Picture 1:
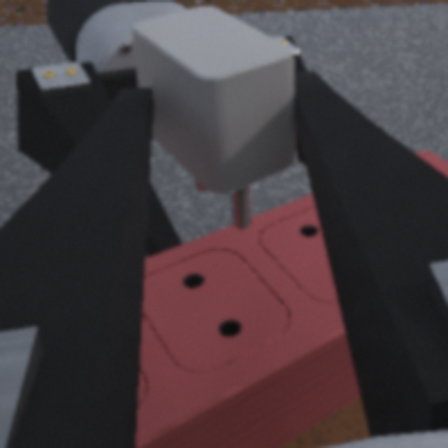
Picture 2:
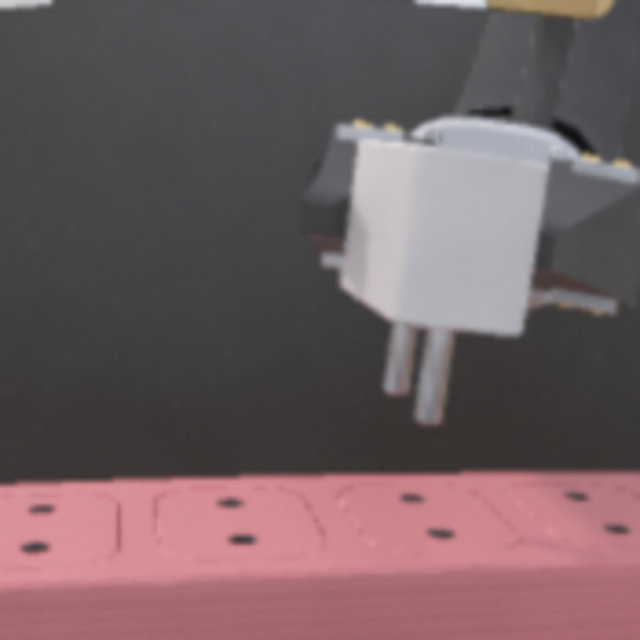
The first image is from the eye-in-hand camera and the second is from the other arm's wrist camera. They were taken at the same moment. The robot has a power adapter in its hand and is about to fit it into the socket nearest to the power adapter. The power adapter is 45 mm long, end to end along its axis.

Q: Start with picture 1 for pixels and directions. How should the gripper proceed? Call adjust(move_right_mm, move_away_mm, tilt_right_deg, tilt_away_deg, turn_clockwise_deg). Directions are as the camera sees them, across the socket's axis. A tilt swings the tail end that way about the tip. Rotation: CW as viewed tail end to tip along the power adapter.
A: adjust(-3.0, -7.8, 3, 0, 1)
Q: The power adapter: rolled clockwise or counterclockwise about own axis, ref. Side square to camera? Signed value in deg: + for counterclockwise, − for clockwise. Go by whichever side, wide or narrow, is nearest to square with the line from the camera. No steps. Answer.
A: 27
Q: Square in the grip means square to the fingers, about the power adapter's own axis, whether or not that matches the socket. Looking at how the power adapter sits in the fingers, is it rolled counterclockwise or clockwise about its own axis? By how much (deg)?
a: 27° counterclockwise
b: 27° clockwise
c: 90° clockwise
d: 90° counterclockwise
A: a
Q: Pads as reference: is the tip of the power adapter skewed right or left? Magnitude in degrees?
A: 0°
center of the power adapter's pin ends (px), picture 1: [222, 205]
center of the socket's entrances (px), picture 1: [211, 303]
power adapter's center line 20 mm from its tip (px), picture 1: [216, 134]
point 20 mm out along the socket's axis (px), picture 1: [209, 235]
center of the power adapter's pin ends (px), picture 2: [411, 406]
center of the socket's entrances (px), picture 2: [425, 515]
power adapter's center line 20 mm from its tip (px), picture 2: [427, 293]
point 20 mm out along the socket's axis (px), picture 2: [434, 412]
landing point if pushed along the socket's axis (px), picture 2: [401, 526]
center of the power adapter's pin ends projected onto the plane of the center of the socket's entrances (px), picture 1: [223, 279]
